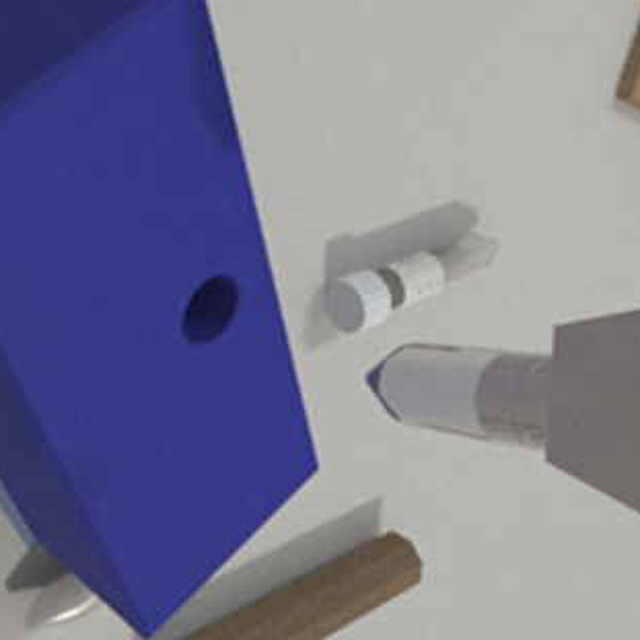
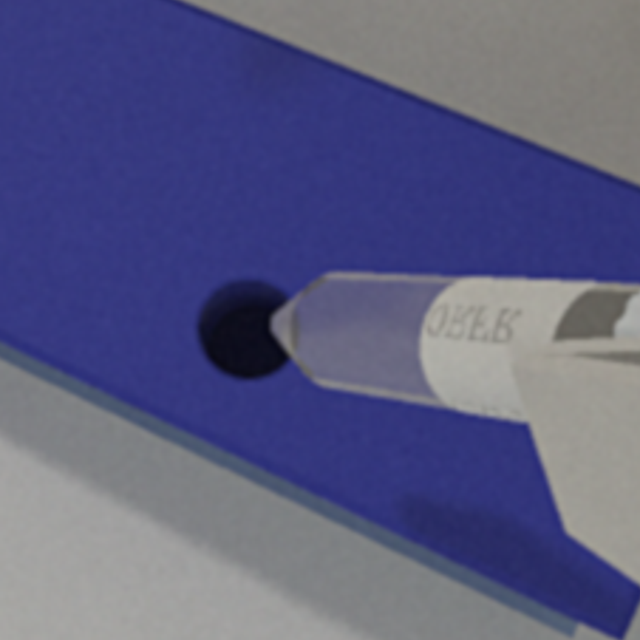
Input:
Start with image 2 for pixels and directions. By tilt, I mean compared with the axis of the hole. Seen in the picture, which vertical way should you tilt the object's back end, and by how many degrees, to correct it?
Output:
Up, 9°

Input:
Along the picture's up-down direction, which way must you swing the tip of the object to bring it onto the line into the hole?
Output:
Downward

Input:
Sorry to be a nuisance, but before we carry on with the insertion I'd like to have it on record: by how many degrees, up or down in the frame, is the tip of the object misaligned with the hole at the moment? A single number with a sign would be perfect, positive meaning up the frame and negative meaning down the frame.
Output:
+9°

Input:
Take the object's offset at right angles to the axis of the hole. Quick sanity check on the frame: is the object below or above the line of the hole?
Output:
Below

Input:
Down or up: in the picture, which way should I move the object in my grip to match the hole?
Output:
up

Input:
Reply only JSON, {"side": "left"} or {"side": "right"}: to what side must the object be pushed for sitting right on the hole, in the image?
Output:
{"side": "left"}

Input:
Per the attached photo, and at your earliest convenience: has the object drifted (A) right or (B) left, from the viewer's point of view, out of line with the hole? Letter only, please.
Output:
A

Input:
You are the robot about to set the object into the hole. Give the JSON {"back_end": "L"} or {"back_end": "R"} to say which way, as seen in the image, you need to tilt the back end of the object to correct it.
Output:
{"back_end": "L"}

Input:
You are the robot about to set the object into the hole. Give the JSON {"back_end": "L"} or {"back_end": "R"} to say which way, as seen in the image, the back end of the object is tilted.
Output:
{"back_end": "R"}
